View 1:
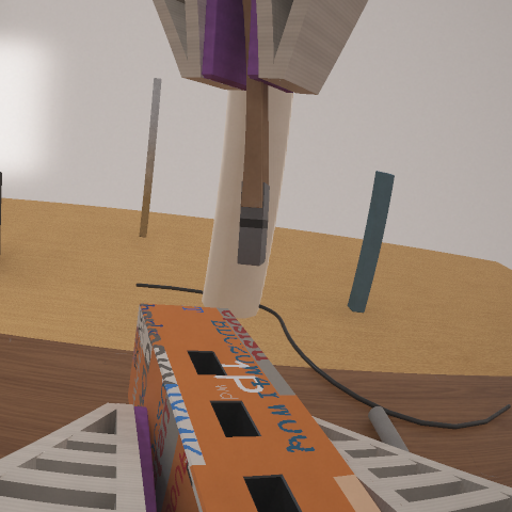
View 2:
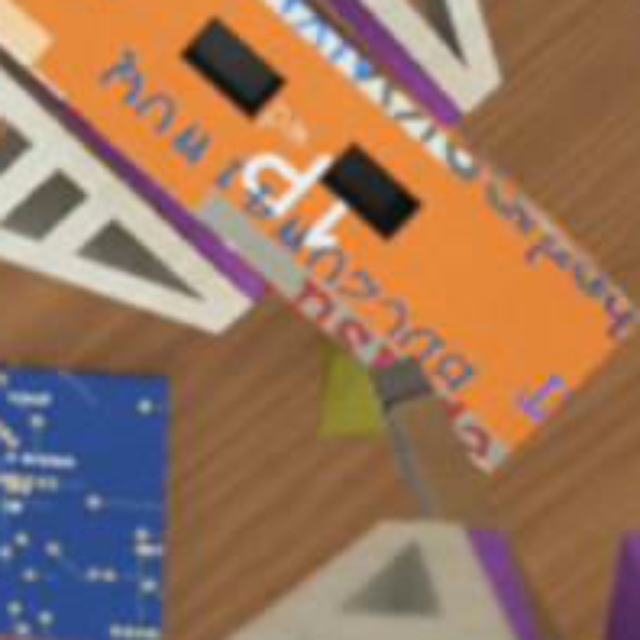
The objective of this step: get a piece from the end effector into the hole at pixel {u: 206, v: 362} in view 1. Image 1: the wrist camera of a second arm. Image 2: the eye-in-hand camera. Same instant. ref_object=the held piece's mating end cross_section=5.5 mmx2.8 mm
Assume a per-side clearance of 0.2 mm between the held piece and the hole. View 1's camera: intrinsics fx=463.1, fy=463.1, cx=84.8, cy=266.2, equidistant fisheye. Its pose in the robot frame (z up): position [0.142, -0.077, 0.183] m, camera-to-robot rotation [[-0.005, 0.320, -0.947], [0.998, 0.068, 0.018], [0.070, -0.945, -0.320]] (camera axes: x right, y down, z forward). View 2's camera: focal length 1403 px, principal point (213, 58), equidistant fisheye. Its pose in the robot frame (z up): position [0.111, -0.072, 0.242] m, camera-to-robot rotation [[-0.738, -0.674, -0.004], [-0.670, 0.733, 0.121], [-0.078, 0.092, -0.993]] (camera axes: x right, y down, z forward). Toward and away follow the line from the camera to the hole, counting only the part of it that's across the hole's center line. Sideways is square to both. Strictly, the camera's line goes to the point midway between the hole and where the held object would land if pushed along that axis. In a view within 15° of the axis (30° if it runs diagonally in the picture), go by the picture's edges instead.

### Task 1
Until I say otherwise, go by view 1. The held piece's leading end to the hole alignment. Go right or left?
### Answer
Left
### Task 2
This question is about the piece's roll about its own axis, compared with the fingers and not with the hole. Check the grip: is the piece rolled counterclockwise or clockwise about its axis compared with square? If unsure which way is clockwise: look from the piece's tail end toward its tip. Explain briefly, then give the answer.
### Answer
Across its tip, its midline runs from (240, 262) to (262, 264)
Square in the fingers, that would run from (242, 261) to (261, 264)
So it's rolled about 22° counterclockwise
Answer: Counterclockwise
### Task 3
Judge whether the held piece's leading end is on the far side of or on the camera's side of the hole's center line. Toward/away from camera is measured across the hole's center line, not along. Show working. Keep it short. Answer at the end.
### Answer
View 1: tip at (251, 263), hole at (206, 362)
View 2: tip at (403, 401), hole at (370, 192)
Let g be the gap along the axis, d the offset away from view 1's camera, and s the offset to the right in view 1
s ≈ 3.2 mm
In view 1 it looks 12.9 mm out along the axis: 0.9 g + 0.43 d - 0.01 s = 12.9
In view 2 it looks 11.7 mm out along the axis: 0.24 g + 0.96 d + 0.15 s = 11.7
Solving: g = 10.0 mm, d = 9.2 mm
Answer: Far side
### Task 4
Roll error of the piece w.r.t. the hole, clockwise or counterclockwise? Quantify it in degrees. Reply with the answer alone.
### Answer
29 degrees clockwise
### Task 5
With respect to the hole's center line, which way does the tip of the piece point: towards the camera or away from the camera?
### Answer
Towards
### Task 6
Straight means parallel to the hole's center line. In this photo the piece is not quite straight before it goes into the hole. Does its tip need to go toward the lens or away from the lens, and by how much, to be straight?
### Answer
Away from the lens, 7°
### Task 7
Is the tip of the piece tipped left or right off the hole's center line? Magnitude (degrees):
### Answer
5 degrees right
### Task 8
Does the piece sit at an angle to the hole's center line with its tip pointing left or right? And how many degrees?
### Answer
5 degrees right
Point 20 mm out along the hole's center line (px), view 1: (234, 182)
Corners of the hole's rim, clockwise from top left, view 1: (187, 350), (212, 351), (226, 374), (198, 374)
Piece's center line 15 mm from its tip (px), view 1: (257, 142)
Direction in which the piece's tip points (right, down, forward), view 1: [-0.04, 0.99, 0.13]
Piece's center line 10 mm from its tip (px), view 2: (446, 486)
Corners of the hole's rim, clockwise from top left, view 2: (353, 142), (422, 204), (387, 241), (318, 179)
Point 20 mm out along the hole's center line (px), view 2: (400, 288)
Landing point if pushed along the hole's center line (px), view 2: (388, 342)
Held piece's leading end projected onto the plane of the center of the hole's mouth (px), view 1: (238, 337)
